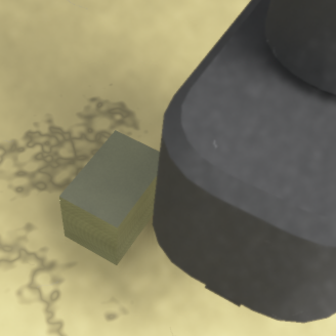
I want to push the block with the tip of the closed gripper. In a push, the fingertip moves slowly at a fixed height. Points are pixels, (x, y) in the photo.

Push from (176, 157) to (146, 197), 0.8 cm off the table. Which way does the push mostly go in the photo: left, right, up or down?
down

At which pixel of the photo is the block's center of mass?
(116, 197)

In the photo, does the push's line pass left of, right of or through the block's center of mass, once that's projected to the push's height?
Right of it

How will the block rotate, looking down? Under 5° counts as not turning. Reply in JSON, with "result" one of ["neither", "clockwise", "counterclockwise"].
{"result": "clockwise"}
